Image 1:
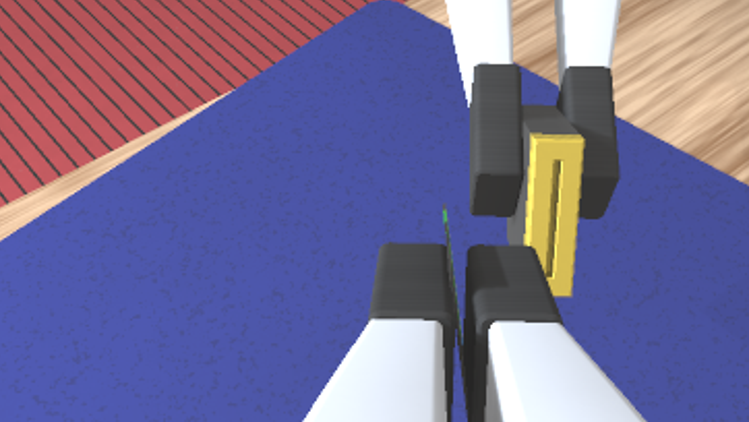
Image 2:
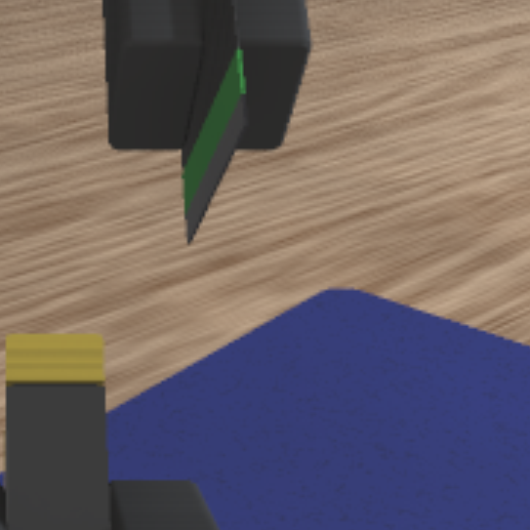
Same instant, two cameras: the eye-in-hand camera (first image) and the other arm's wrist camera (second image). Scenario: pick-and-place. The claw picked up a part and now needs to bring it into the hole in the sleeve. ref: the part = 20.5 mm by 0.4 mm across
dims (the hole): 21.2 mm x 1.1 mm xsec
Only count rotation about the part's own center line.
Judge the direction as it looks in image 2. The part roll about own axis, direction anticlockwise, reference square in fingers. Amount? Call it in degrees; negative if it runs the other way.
-9
